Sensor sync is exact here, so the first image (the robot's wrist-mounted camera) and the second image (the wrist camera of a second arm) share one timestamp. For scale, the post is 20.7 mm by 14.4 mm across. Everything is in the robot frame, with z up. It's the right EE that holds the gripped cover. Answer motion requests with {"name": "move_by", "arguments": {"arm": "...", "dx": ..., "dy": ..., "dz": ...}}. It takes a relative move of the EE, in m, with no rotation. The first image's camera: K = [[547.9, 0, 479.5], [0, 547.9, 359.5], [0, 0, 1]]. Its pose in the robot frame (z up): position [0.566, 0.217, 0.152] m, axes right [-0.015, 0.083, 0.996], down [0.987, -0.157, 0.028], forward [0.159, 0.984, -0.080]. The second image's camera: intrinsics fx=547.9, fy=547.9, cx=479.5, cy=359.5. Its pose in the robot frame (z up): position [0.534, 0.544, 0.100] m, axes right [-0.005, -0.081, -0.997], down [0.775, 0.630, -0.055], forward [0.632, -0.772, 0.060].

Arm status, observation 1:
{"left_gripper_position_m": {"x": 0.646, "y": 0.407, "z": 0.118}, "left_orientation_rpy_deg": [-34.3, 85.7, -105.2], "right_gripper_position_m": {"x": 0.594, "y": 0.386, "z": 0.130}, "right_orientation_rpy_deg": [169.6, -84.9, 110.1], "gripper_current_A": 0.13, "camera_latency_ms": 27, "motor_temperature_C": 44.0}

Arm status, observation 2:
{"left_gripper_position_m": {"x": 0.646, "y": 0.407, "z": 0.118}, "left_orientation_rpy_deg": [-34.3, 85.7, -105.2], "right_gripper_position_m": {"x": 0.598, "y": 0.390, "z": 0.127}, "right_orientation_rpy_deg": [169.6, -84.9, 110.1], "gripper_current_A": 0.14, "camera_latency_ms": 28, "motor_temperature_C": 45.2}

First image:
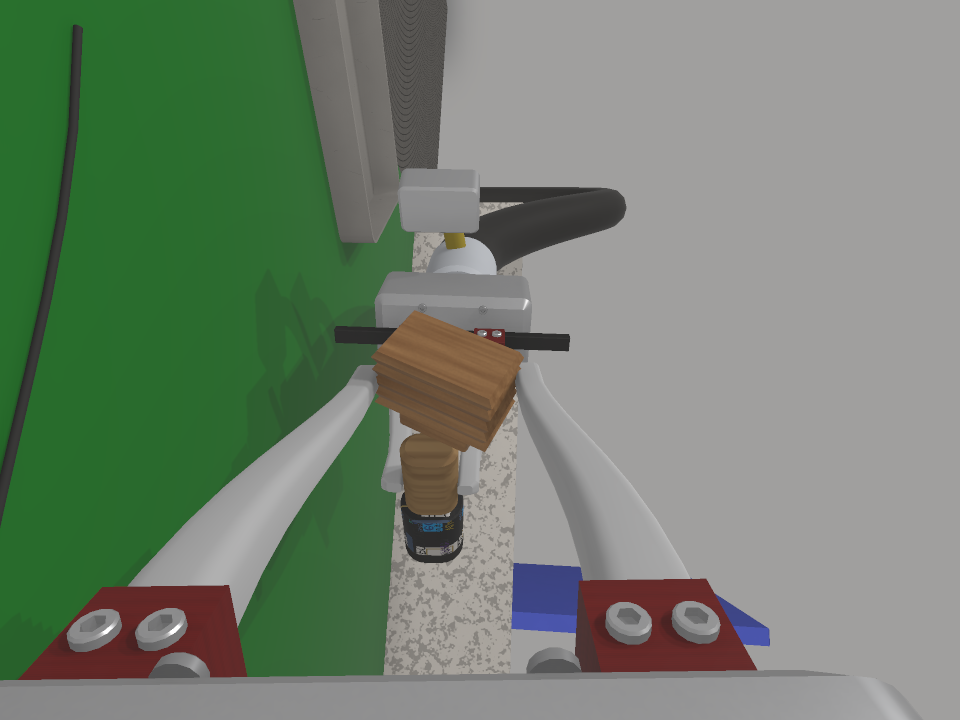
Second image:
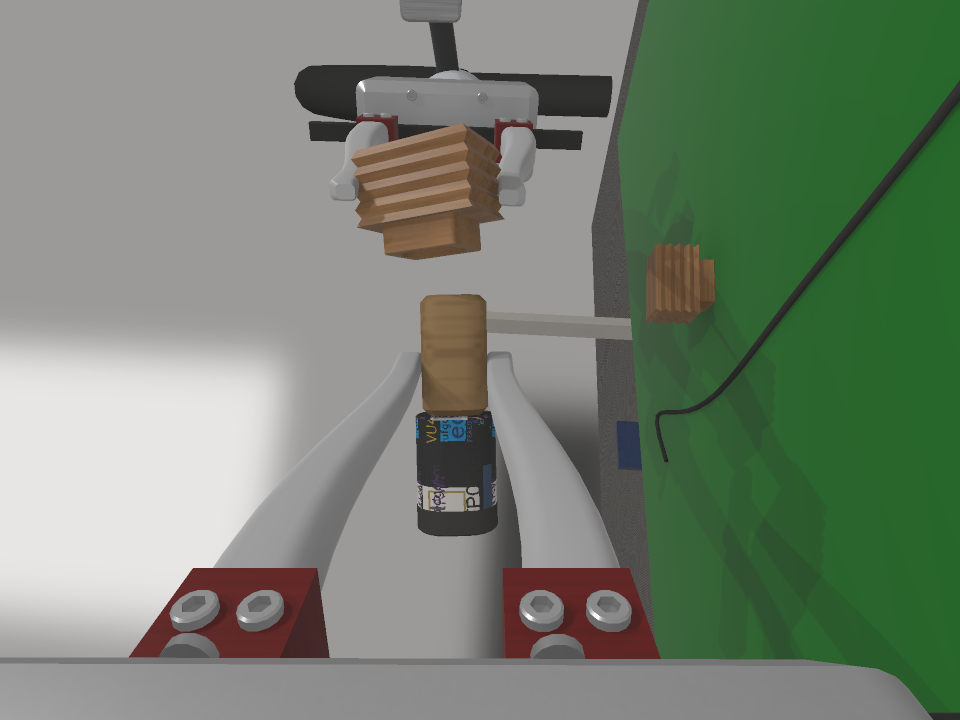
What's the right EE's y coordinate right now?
0.390 m
